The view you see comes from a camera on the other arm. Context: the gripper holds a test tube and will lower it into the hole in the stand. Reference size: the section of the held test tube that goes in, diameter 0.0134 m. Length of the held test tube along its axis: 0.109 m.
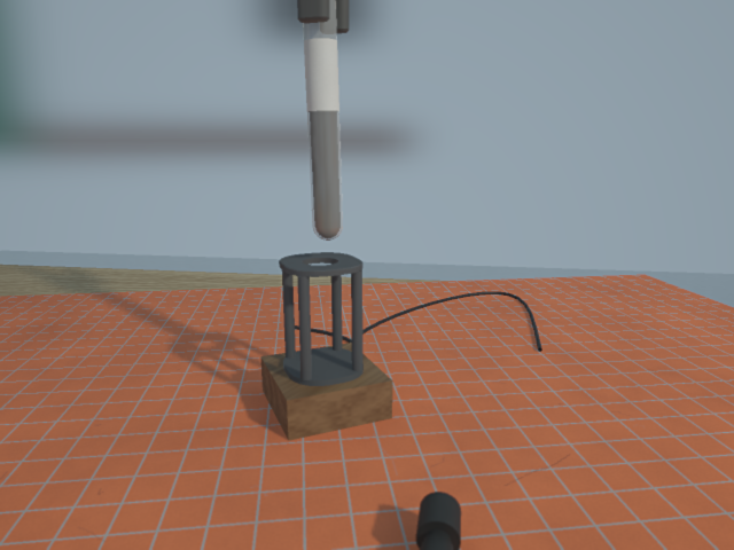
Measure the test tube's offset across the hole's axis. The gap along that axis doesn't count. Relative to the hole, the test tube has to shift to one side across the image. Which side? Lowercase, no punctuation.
left

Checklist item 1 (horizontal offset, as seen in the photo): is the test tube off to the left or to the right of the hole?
Right
